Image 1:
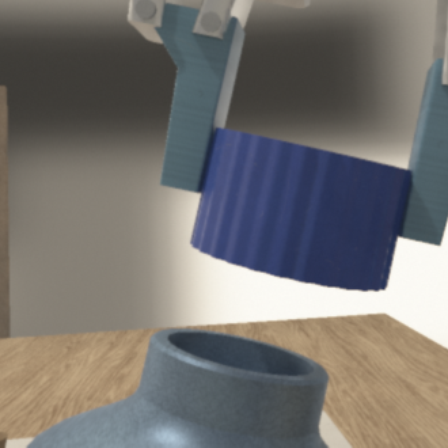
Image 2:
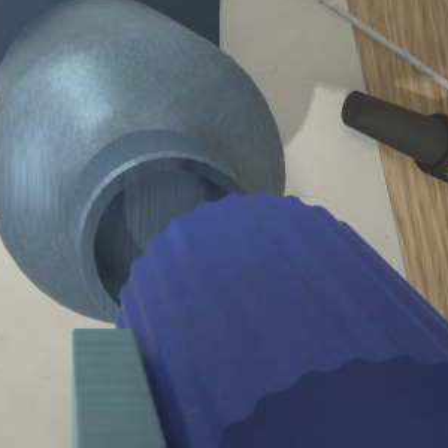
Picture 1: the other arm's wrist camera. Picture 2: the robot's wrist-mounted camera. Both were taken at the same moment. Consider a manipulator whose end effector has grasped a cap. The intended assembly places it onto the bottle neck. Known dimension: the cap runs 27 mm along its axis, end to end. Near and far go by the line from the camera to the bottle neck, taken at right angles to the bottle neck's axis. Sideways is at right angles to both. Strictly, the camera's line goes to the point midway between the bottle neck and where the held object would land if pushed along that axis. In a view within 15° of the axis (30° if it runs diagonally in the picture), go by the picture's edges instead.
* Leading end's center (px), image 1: [288, 263]
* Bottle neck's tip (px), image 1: [240, 352]
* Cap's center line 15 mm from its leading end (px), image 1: [302, 199]
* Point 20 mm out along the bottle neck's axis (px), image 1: [260, 263]
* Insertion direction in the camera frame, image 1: [-0.22, 0.97, -0.10]
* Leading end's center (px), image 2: [253, 325]
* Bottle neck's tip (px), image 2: [172, 249]
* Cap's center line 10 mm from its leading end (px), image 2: [289, 389]
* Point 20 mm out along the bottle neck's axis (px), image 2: [213, 333]
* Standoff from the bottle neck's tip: 0.021 m
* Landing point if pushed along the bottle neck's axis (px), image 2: [201, 237]
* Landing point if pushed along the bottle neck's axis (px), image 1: [268, 356]
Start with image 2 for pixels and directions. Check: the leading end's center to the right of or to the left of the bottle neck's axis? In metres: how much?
Right, 0.006 m
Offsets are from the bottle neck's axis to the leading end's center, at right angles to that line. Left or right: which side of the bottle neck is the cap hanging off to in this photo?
right
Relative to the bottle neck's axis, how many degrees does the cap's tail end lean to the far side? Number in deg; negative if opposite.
3
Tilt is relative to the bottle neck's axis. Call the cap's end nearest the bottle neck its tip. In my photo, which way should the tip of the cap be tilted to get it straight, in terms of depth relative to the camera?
Away from the camera
